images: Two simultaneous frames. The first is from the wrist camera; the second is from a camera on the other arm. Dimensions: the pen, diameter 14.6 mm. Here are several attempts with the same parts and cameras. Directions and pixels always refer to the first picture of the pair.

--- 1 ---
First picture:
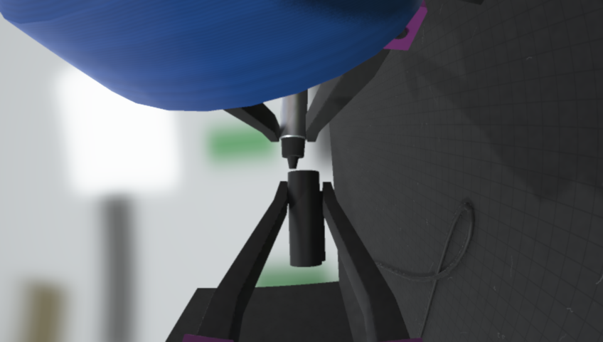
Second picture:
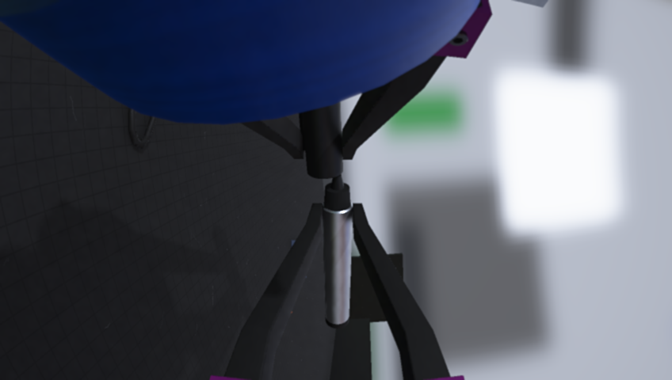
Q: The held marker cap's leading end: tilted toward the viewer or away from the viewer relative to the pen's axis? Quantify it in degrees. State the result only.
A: 1 deg away
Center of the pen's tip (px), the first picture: [292, 168]
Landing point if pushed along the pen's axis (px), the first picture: [303, 168]
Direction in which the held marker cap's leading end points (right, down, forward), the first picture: [-0.03, -0.99, 0.14]
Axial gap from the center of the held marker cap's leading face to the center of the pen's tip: 1.9 mm

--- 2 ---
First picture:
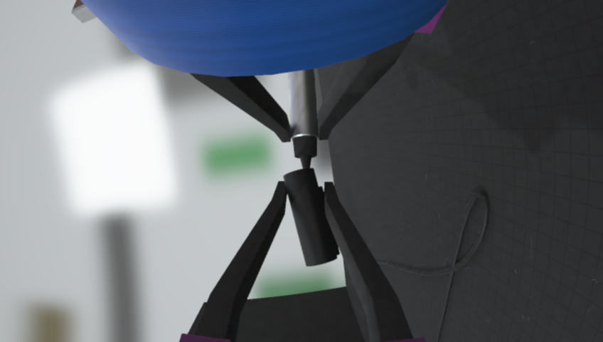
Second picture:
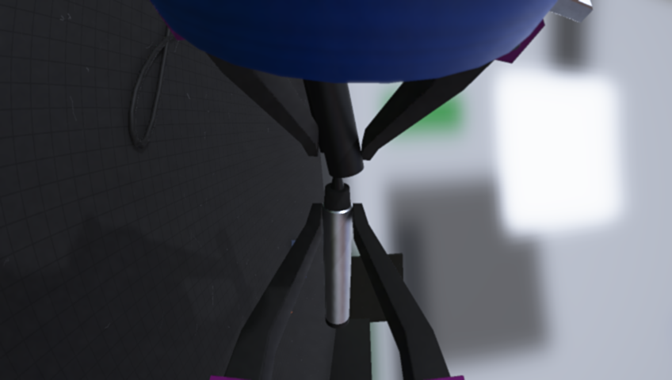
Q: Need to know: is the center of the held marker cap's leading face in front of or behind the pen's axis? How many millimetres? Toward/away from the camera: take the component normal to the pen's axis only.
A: 2.0 mm behind
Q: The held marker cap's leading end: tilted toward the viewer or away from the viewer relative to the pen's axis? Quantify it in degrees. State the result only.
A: 1 deg away
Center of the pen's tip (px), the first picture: [306, 168]
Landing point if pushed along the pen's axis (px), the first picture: [298, 169]
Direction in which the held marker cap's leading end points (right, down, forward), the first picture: [-0.25, -0.95, 0.16]
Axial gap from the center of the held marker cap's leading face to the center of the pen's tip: 2.0 mm

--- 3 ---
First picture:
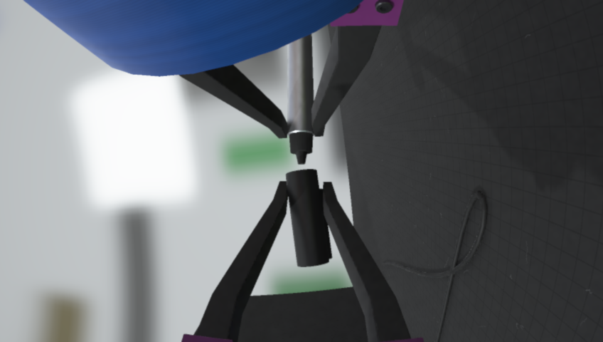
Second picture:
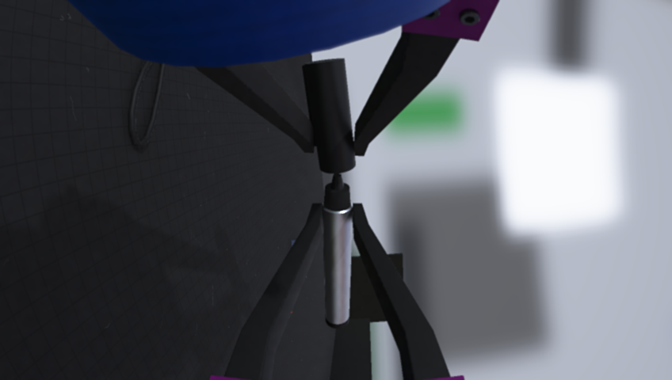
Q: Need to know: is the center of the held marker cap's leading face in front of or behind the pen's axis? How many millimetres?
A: 0.1 mm in front
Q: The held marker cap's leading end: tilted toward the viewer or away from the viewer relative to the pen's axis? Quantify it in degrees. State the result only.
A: 0 deg
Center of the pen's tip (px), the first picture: [301, 164]
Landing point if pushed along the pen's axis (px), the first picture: [301, 163]
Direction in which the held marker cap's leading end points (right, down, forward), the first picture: [-0.13, -0.98, 0.15]
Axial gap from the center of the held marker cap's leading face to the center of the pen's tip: 4.9 mm

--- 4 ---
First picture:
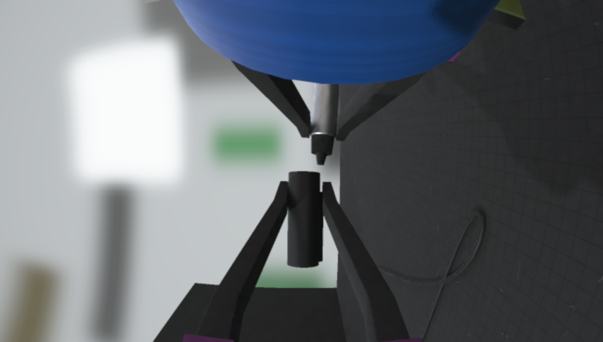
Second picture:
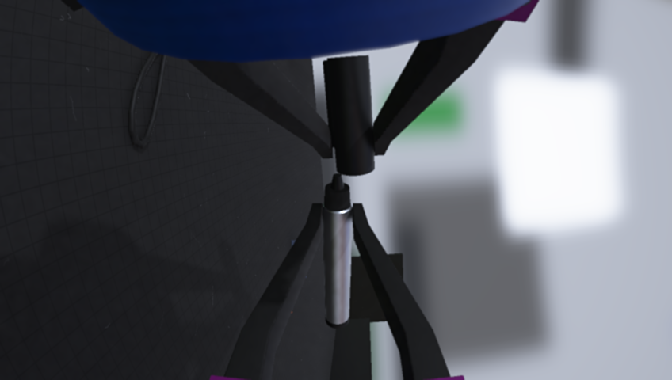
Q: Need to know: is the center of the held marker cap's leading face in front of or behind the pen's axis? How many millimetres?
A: 8.5 mm in front
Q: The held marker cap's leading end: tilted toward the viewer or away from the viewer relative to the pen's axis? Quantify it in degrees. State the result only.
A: 3 deg toward
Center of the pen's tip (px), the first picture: [320, 164]
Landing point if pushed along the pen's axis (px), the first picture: [305, 160]
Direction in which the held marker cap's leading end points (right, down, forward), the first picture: [0.02, -1.00, 0.09]
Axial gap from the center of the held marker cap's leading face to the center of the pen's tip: 7.2 mm
